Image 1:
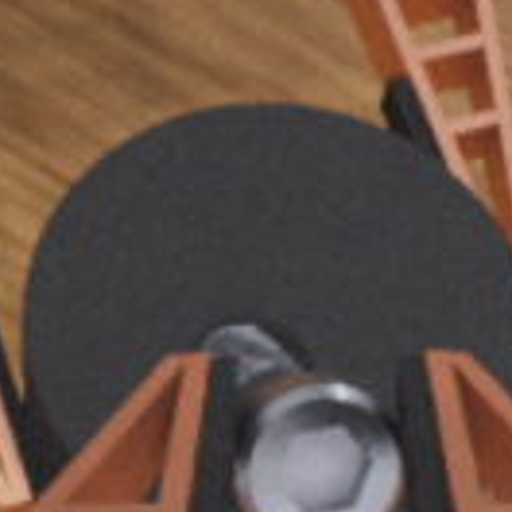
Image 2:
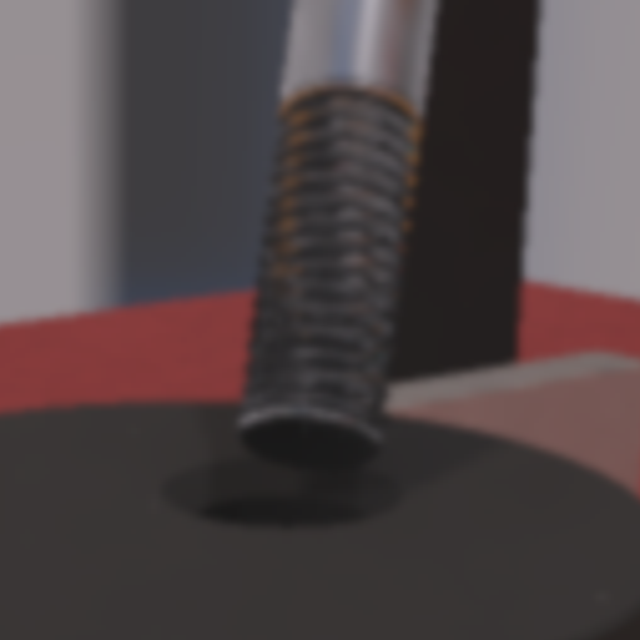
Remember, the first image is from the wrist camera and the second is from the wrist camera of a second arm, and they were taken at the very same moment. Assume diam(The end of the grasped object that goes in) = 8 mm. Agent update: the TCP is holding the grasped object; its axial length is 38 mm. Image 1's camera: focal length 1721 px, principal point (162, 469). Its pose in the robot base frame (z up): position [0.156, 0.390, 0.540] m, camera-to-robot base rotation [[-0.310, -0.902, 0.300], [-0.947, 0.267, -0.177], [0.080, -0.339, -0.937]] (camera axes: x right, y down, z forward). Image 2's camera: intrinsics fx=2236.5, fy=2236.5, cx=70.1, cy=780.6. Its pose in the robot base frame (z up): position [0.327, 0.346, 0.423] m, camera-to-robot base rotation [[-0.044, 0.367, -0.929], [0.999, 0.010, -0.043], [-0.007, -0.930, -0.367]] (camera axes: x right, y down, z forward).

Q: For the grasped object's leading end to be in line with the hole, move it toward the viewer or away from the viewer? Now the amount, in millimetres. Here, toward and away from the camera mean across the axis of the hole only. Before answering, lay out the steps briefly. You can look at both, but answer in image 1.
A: Image 1: leading end at (237, 366), hole at (249, 378)
Image 2: leading end at (308, 445), hole at (281, 491)
Let g be the gap along the axis, d the offset away from image 1's camera, and s the offset to the right in image 1
s ≈ -1.3 mm
In image 1 it looks 0.8 mm out along the axis: 0.44 g + 0.9 d + 0.01 s = 0.8
In image 2 it looks 2.4 mm out along the axis: 0.96 g - 0.25 d + 0.14 s = 2.4
Solving: g = 2.6 mm, d = -0.4 mm
Answer: Away, 0.4 mm
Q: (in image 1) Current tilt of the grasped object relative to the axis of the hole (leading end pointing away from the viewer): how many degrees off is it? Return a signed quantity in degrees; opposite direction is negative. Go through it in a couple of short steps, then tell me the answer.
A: Leading end at (237, 366)
30 mm back along its center line: (302, 445)
If it were straight, that would be at (280, 194)
The difference has a component of 198.8 px toward the viewer
At about 11.69 px/mm, that's 198.8 / 11.69 = 17.0 mm
Its back end leans asin(17.0 / 30) = 35° that way, so its leading end points away from the viewer
Answer: +35
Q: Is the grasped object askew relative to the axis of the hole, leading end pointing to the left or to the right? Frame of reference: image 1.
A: Left
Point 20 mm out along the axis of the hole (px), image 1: (277, 275)
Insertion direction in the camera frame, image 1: [-0.07, 0.38, 0.92]
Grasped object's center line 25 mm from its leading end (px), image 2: (362, 23)
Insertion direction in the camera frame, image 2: [0.01, 0.91, 0.41]
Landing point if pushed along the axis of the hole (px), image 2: (306, 492)
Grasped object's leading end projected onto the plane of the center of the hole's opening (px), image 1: (234, 379)
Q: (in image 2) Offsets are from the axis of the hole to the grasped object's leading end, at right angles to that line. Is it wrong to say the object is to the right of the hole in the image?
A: No
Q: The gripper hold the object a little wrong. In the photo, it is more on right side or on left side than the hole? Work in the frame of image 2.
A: Right side
